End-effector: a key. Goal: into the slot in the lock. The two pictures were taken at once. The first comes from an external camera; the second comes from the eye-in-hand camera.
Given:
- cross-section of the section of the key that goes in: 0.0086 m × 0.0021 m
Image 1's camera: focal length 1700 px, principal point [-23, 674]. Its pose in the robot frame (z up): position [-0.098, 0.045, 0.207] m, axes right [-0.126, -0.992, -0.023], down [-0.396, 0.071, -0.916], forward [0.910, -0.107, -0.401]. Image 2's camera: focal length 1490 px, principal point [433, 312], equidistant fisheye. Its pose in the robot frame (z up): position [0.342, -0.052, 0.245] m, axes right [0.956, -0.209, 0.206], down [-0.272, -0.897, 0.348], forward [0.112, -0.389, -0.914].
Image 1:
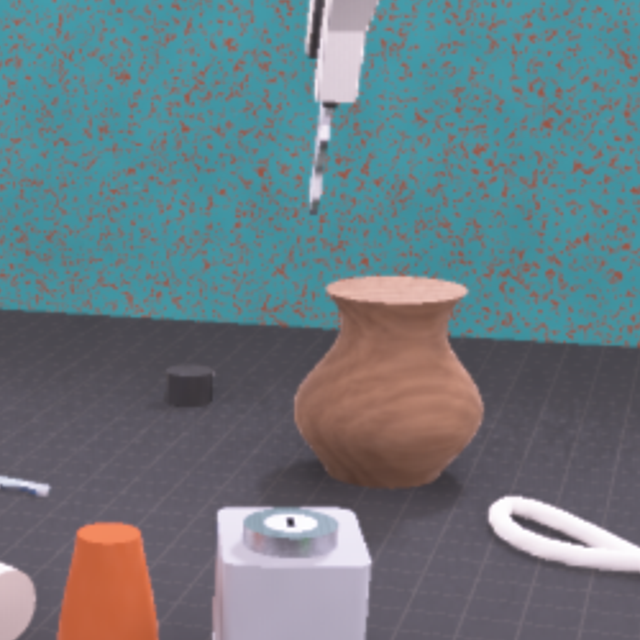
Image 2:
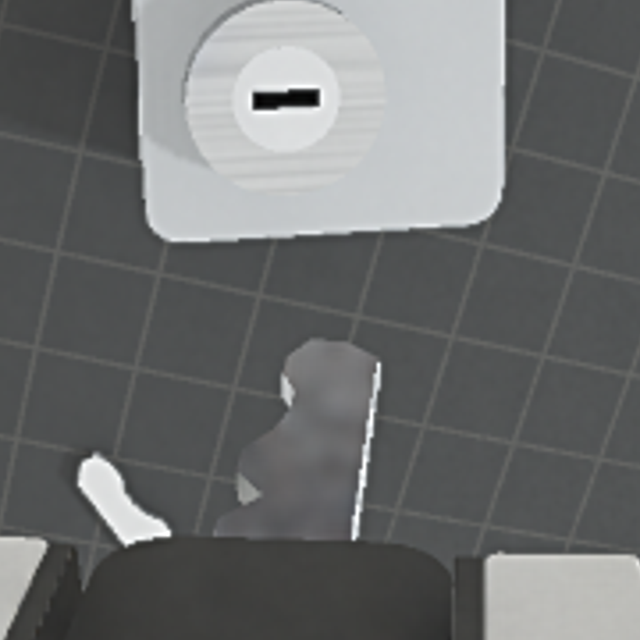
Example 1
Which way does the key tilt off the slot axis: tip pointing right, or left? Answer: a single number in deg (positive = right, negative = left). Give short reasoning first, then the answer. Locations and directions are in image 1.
Tip at [313, 213]
20 mm back along its center line: [322, 138]
If it were straight, that would be at [317, 134]
The difference has a component of 5.3 px right
At about 3.95 px/mm, that's 5.3 / 3.95 = 1.3 mm
Its tail end leans asin(1.3 / 20) = 4° that way, so its tip points left
So: -4

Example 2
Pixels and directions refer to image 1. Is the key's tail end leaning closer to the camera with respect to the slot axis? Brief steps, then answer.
If it were straight, the key would be seen about 81° from end-on
It's seen about 68° from end-on
Its tail end leans 81 - 68 = 13° closer to the camera, so its tip points farther from the camera
So: yes

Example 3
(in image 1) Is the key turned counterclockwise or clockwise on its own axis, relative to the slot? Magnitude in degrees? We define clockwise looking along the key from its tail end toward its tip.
0°

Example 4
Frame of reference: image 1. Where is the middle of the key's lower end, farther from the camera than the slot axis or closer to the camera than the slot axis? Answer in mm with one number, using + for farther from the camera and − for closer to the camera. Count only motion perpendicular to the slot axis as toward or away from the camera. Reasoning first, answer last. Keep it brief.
Image 1: tip at [313, 213], slot at [290, 522]
Image 2: tip at [326, 352], slot at [286, 99]
Let g be the gap along the axis, d the offset away from image 1's camera, and s the offset to the right in image 1
s ≈ 1.5 mm
In image 1 it looks 81.4 mm out along the axis: 0.95 g + 0.32 d = 81.4
In image 2 it looks -6.5 mm across the axis (right is positive): 0.86 d - 0.52 s = -6.5
Solving: g = 87.9 mm, d = -6.7 mm
So: -6.7
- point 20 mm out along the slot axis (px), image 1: [294, 455]
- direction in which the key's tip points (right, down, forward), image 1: [0.00, 0.79, 0.61]
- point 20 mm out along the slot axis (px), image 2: [304, 134]
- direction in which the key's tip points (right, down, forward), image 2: [0.03, -0.40, 0.92]
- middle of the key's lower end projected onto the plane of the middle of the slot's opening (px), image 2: [235, 108]
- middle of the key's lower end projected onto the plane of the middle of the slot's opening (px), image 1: [295, 530]
